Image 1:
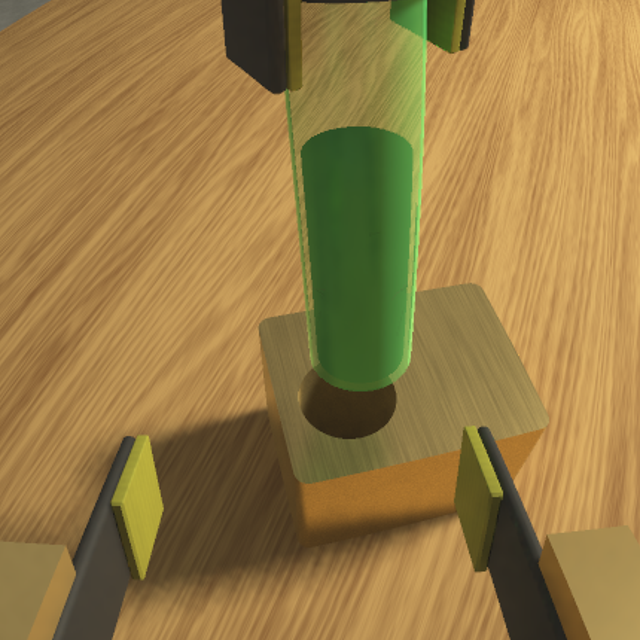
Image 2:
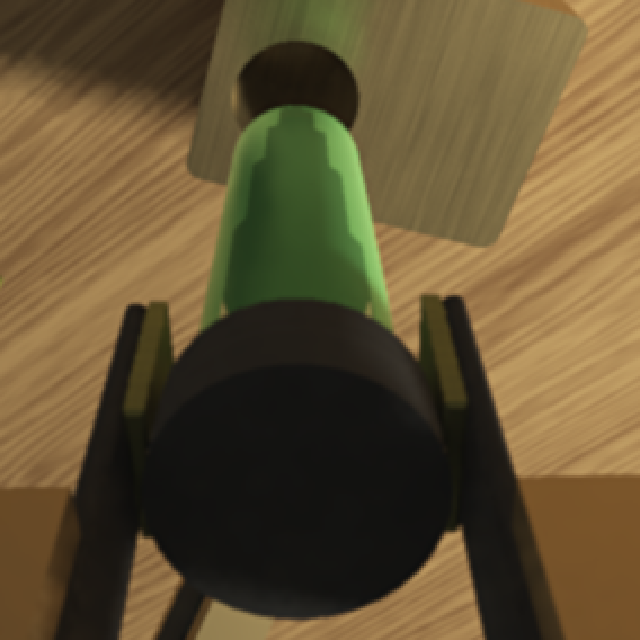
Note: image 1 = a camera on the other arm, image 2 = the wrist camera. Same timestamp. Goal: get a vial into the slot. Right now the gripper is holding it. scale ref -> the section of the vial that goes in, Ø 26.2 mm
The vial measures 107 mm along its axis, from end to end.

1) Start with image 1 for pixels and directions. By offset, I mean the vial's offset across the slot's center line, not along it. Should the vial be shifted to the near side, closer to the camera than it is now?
No
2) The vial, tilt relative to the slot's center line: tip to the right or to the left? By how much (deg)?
Right, 4 deg
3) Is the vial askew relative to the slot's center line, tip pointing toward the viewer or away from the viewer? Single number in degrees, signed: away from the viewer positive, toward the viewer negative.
-6
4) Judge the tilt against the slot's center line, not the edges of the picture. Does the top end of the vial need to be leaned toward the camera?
Yes
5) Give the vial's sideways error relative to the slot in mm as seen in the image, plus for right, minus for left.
+2 mm
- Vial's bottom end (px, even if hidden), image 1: [360, 355]
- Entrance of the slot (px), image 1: [347, 396]
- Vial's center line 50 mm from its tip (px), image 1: [357, 188]
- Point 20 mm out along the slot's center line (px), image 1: [351, 355]
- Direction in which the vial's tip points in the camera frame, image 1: [0.08, 0.67, 0.74]
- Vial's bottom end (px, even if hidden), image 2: [295, 165]
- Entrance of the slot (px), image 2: [295, 101]
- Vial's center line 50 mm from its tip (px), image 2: [295, 265]
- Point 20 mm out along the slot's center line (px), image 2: [296, 136]
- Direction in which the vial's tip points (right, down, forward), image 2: [0.01, -0.35, 0.93]
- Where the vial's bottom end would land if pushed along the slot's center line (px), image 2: [295, 119]
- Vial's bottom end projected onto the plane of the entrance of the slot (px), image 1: [354, 407]
